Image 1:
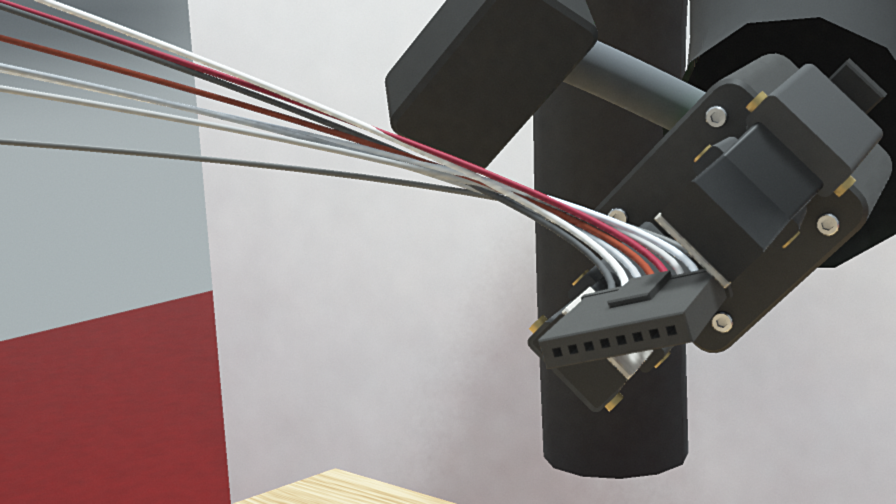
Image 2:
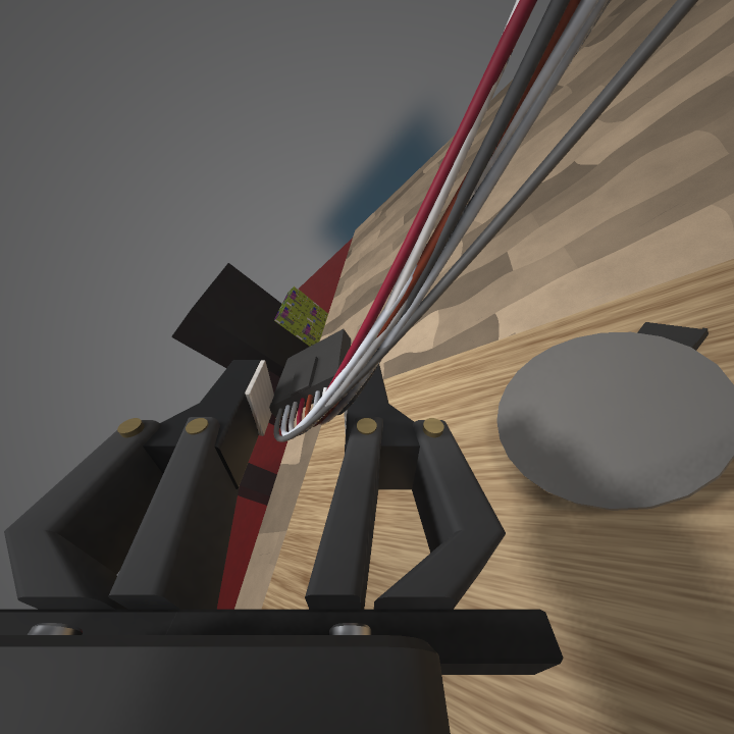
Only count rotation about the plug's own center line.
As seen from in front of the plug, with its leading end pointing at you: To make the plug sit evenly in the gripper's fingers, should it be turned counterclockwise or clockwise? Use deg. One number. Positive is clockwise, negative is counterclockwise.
-31

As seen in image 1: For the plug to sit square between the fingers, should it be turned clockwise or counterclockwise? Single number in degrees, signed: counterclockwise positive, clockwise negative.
31
